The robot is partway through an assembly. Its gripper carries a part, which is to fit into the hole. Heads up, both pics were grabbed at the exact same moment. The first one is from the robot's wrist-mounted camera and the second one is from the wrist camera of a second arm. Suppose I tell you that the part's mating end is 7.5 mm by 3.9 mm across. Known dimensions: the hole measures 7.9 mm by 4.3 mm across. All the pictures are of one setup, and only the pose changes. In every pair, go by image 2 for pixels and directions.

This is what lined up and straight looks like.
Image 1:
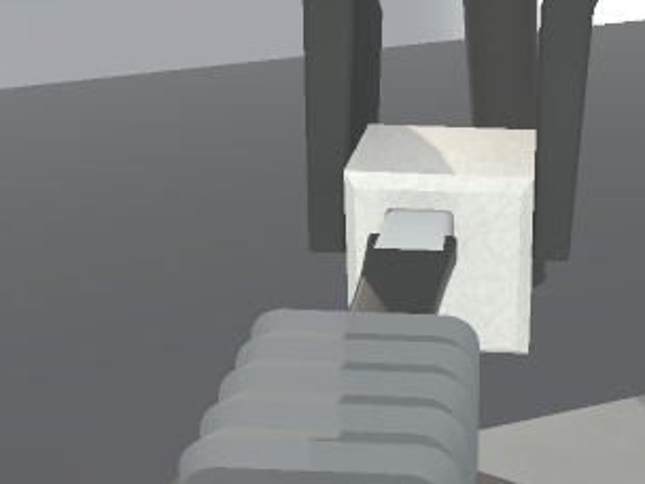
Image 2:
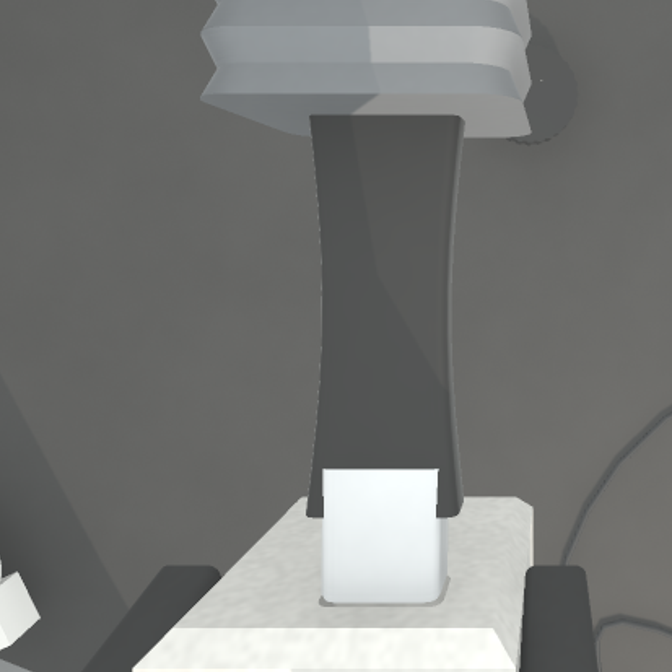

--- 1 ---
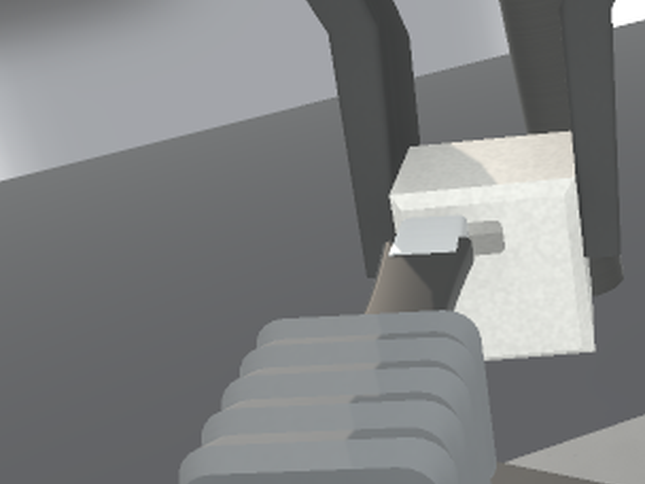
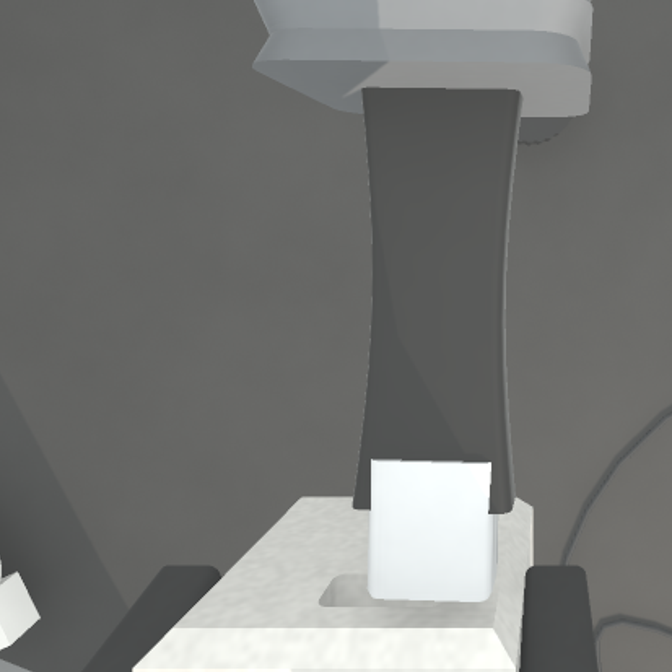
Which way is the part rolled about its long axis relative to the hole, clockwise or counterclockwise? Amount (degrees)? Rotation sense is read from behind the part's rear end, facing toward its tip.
2° clockwise
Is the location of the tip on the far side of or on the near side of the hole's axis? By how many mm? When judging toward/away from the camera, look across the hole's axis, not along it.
3 mm to the near side
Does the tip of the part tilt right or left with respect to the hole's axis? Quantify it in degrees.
1° left
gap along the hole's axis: 1 mm

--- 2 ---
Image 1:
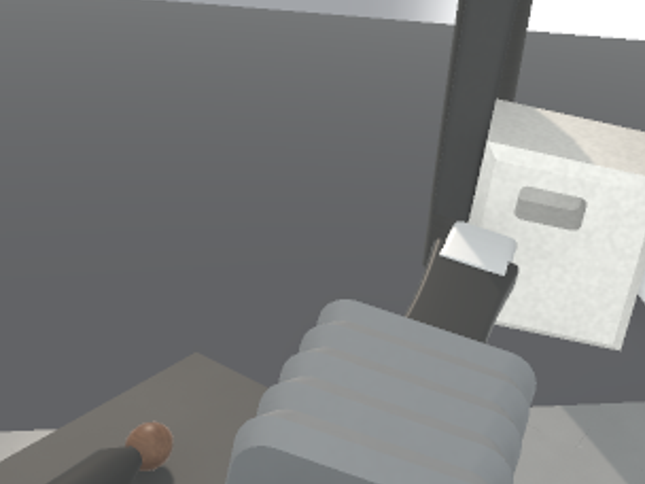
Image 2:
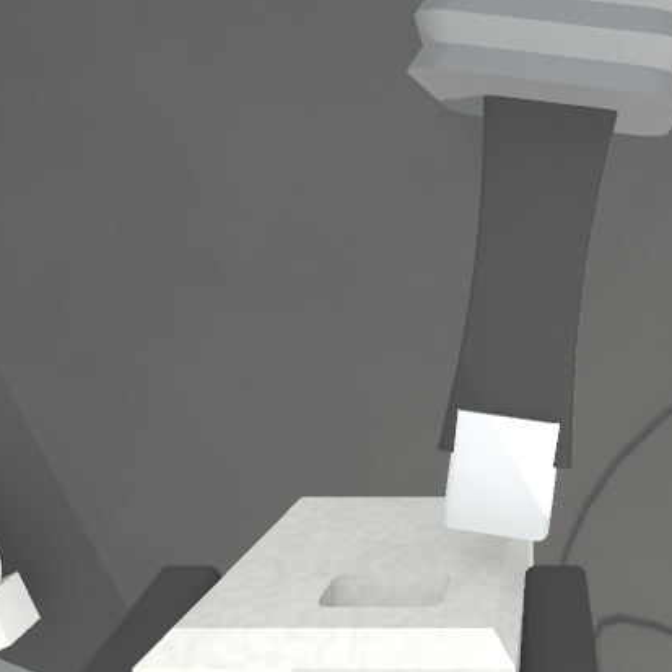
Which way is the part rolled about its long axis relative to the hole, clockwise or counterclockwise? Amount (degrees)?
3° clockwise
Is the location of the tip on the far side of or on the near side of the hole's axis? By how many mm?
4 mm to the far side
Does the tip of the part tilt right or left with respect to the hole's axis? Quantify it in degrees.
7° left
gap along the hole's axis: 2 mm

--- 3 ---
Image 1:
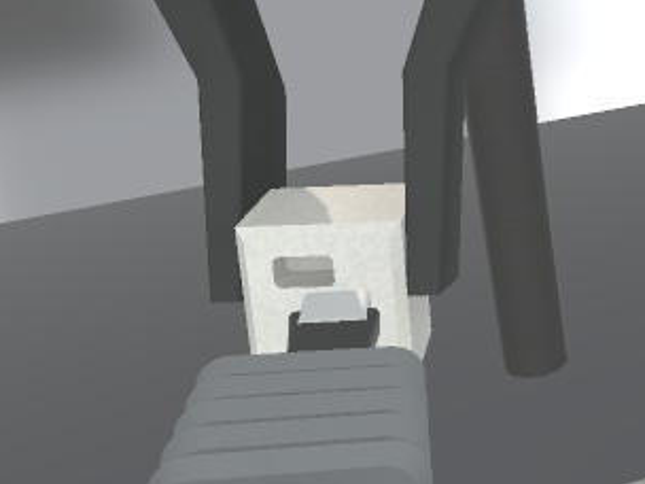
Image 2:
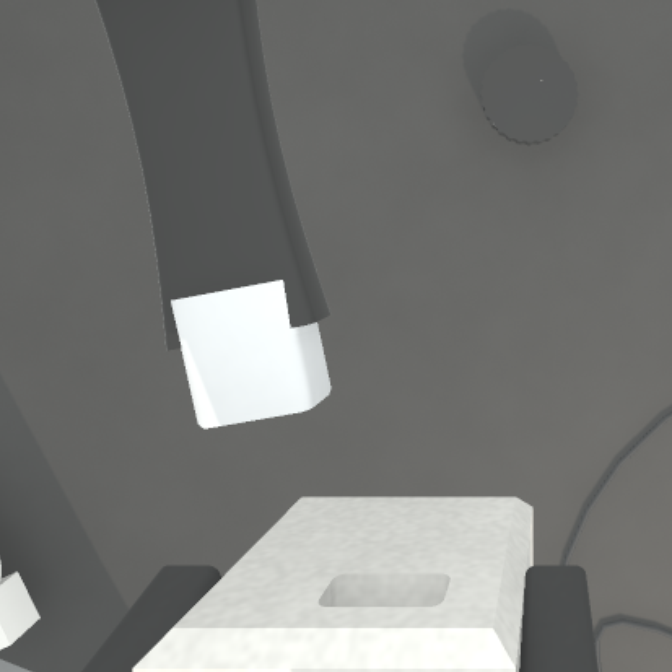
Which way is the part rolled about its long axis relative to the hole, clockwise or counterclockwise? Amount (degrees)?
4° clockwise
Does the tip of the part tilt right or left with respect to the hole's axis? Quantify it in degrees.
12° right
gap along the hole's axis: 12 mm

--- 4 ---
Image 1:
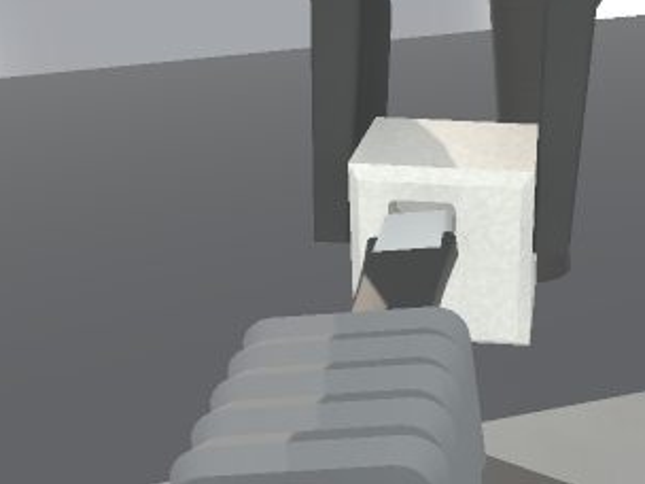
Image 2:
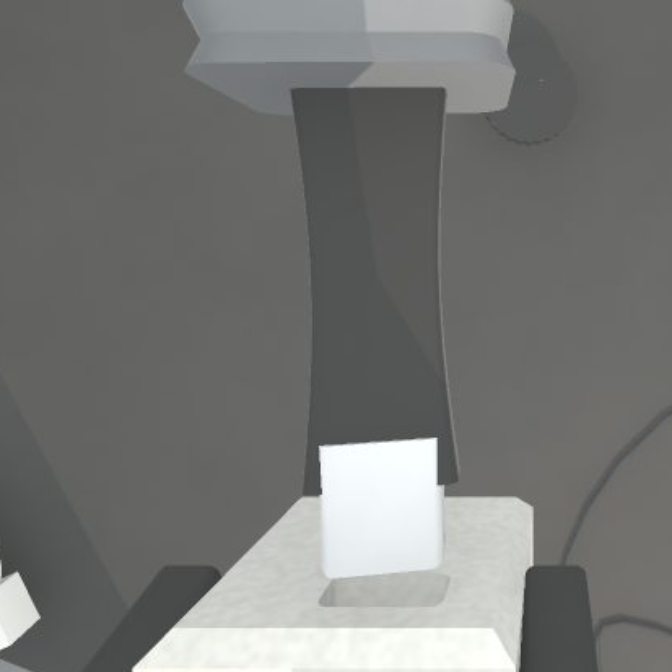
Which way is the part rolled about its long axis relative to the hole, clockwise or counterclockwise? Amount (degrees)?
7° counterclockwise
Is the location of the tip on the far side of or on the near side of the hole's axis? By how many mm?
0 mm
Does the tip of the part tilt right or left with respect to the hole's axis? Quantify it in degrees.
2° right
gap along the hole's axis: 2 mm

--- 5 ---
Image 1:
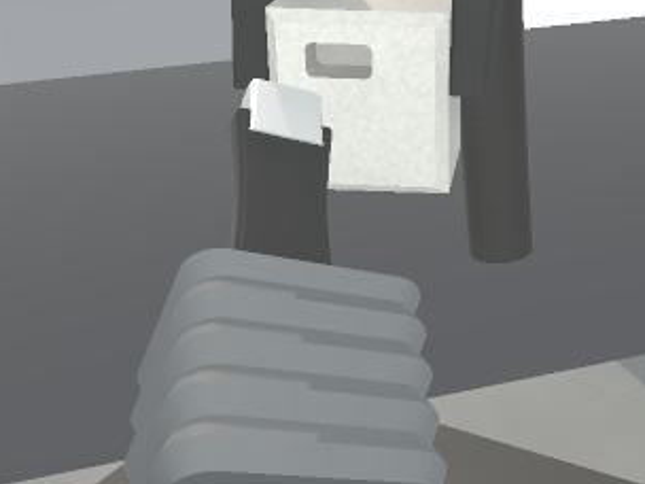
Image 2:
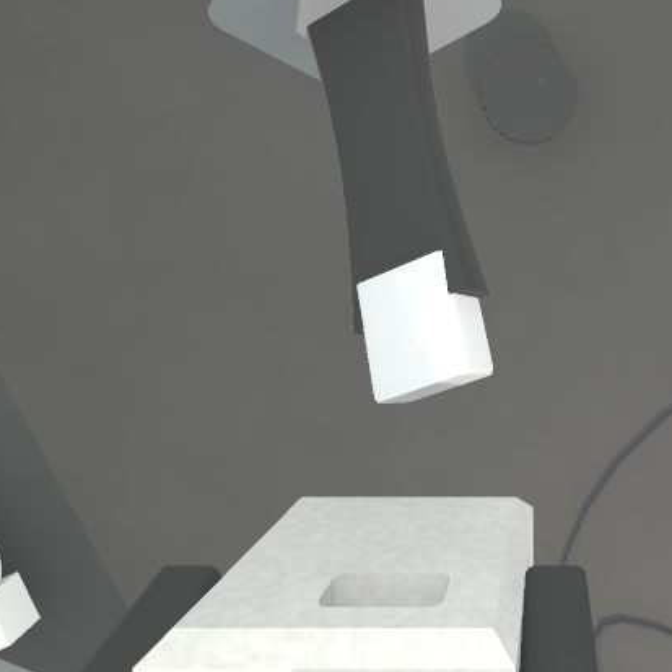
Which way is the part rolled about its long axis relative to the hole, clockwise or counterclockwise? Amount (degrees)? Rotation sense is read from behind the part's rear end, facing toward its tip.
24° clockwise
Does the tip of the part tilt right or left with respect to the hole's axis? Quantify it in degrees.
10° right
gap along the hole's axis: 13 mm
